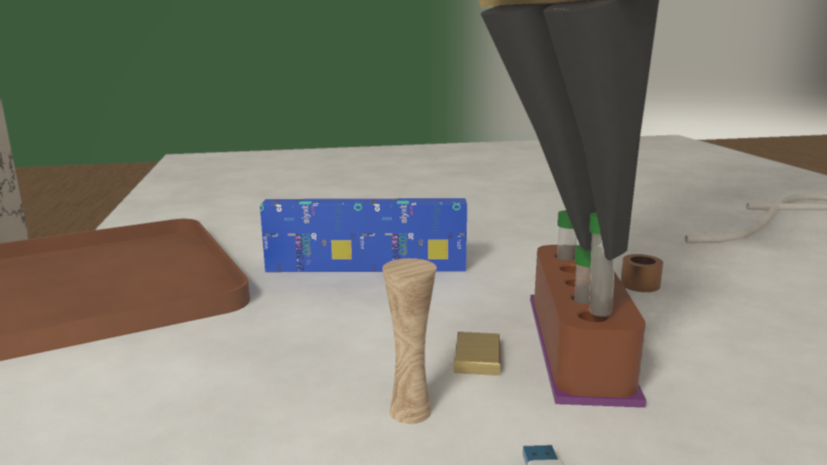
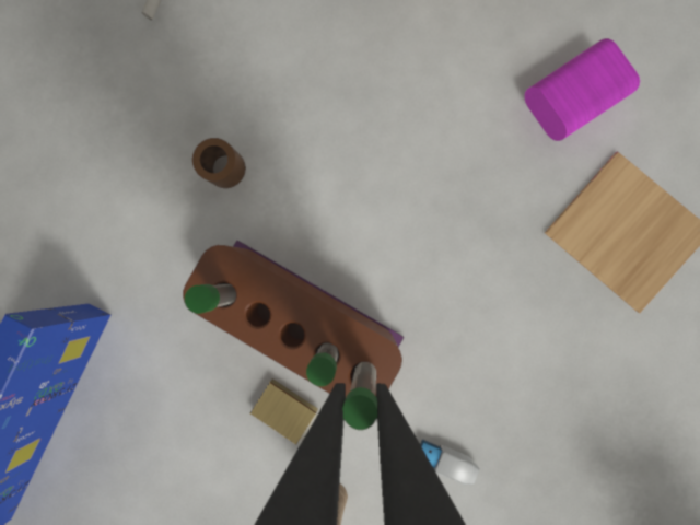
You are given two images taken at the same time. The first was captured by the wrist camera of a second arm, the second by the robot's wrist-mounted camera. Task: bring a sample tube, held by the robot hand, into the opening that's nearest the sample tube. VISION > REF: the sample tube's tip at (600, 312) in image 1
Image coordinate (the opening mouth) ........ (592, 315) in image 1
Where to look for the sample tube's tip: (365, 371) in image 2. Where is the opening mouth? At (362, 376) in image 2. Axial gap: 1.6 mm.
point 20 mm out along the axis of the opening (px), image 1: (596, 275)
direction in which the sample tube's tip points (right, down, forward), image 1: [0.04, 0.97, 0.26]
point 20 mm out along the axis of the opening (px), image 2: (362, 391)
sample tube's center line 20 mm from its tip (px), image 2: (363, 386)
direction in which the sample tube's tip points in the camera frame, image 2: [0.09, 0.02, 1.00]
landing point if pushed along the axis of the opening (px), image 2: (365, 370)
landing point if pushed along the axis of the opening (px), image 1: (600, 315)
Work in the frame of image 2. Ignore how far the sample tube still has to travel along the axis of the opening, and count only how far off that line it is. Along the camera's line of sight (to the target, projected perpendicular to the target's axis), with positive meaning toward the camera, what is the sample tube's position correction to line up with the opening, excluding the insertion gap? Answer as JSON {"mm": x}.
{"mm": -2.9}
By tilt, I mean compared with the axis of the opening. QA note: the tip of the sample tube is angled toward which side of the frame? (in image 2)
Right
